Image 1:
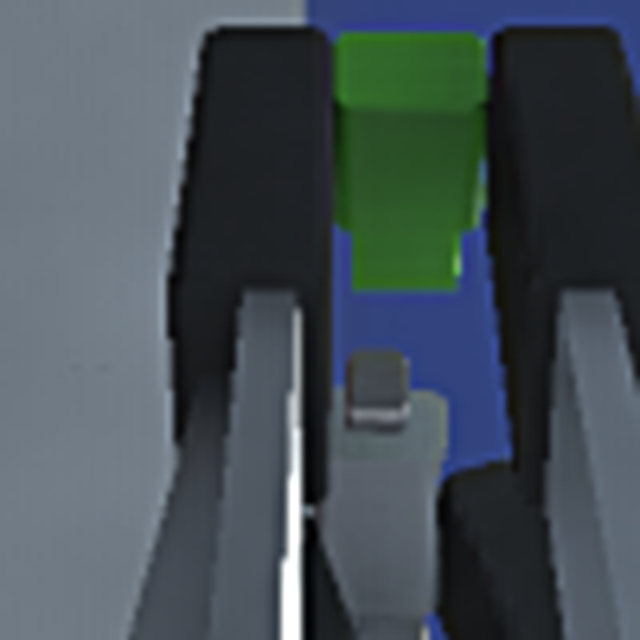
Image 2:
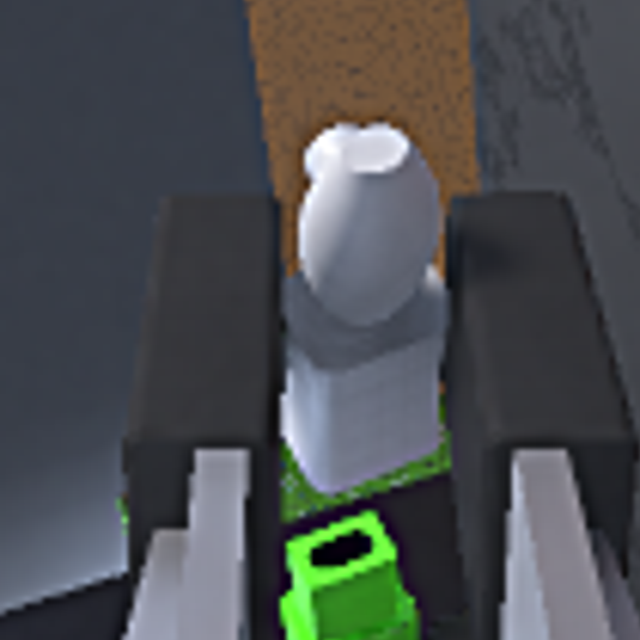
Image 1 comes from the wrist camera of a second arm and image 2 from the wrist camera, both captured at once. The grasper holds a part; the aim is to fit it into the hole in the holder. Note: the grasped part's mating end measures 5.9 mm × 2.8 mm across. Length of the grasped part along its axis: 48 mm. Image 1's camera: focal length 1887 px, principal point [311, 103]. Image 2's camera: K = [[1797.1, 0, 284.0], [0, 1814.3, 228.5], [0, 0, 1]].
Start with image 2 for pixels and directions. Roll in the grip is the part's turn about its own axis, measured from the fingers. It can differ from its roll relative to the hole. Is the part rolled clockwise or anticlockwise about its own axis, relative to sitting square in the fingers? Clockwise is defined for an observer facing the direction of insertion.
Anticlockwise

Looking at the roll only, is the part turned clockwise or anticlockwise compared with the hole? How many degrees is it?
Can't tell exactly from this view: probably between 14° clockwise and 14° anticlockwise. I'd look again from closer, or from another side.

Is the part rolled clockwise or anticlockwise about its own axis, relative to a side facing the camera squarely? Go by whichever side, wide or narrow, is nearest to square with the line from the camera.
Anticlockwise

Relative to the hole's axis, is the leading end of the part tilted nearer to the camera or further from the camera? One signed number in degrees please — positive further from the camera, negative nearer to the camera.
13

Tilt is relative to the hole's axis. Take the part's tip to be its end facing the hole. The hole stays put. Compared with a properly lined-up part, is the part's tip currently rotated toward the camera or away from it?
The tip is rotated 13° away from the camera.

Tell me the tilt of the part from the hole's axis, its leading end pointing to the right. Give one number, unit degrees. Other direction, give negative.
-4
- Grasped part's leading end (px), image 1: [377, 356]
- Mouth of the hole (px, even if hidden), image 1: [403, 265]
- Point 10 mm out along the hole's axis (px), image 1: [401, 335]
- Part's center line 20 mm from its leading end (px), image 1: [375, 517]
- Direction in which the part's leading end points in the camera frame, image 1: [-0.01, -0.86, -0.52]
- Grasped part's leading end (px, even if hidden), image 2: [358, 471]
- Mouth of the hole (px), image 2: [341, 550]
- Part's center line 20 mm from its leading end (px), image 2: [363, 355]
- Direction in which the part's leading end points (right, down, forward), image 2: [0.01, 0.59, 0.80]
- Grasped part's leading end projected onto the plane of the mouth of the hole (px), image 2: [366, 550]
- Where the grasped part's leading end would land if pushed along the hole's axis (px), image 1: [379, 274]
